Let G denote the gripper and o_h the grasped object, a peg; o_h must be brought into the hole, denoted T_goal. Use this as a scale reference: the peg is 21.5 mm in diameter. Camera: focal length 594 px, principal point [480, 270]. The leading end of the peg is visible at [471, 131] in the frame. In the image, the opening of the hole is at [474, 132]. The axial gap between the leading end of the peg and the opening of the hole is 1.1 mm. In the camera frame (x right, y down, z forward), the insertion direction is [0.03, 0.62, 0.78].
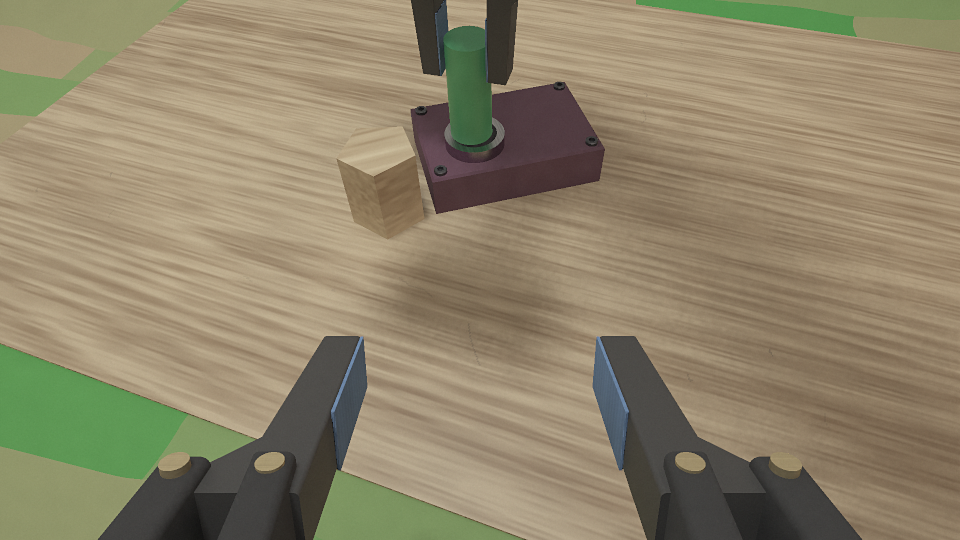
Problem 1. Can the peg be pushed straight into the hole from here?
Not yet. Move the peg 1.5 mm right. Then slide it straight in.
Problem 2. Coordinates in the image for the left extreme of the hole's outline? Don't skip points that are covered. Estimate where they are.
[452, 133]
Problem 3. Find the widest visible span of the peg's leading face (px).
41 px
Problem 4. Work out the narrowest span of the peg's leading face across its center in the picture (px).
26 px
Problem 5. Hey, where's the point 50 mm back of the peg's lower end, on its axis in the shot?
[467, 42]
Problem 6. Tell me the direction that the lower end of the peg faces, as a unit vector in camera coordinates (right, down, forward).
[0.03, 0.62, 0.78]
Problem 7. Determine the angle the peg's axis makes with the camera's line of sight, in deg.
51°
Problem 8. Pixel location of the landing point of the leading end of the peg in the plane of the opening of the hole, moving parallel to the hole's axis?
[471, 133]
